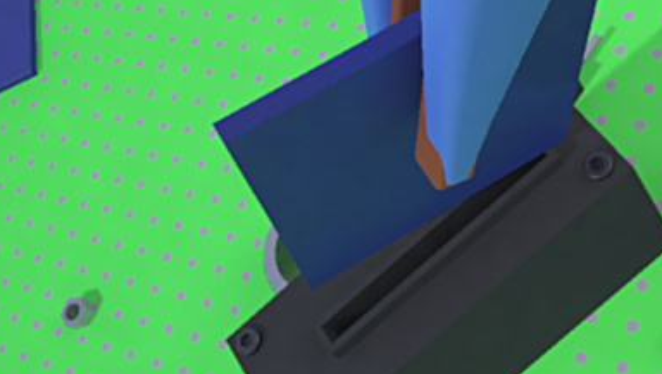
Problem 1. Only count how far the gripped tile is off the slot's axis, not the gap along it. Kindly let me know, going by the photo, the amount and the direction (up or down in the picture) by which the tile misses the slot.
Up, 3.4 mm
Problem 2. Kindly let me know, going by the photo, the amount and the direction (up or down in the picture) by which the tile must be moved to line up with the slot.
Down, 3.4 mm
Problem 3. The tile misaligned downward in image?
No
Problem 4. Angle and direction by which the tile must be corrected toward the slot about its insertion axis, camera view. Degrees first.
4° counterclockwise
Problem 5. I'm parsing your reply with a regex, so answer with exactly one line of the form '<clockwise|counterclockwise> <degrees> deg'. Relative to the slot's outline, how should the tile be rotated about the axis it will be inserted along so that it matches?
counterclockwise 4 deg
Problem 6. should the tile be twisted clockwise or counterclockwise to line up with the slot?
counterclockwise
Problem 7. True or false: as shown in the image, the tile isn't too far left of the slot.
True
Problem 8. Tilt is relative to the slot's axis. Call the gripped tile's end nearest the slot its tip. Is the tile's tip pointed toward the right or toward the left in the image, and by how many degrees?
Toward the left, 21°
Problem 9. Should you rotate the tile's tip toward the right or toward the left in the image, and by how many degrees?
Toward the right, 21°
